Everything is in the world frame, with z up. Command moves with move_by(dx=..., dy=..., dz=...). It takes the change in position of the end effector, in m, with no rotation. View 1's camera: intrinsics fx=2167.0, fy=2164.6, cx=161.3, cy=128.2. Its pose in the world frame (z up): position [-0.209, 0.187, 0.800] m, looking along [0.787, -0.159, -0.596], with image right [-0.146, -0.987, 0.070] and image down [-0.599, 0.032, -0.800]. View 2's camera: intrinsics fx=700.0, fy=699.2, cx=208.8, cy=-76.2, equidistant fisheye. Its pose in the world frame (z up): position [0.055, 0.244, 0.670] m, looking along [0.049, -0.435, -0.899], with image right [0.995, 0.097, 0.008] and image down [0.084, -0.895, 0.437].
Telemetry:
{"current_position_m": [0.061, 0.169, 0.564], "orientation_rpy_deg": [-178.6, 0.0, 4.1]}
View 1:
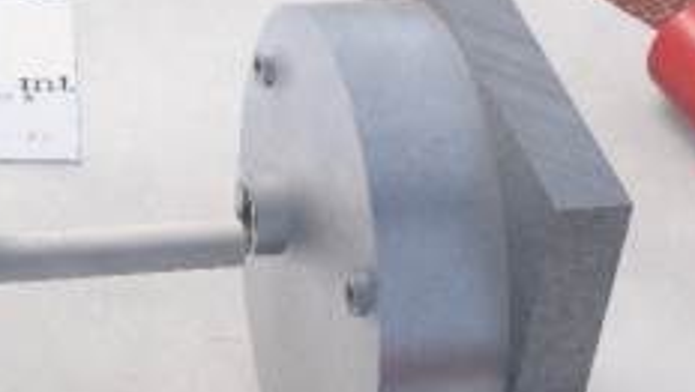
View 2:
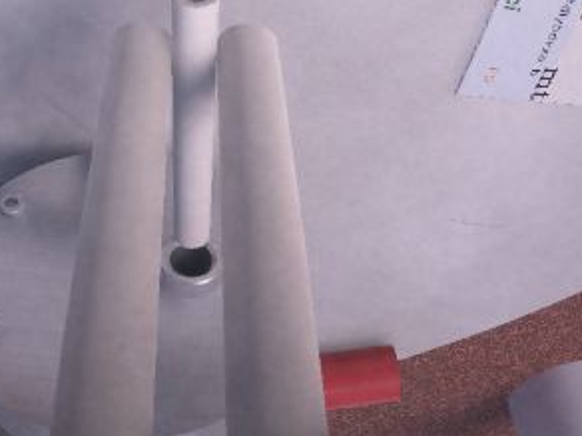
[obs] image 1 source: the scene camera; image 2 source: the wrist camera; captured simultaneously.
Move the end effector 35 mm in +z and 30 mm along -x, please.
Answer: move_by(dx=-0.030, dy=0.000, dz=0.035)
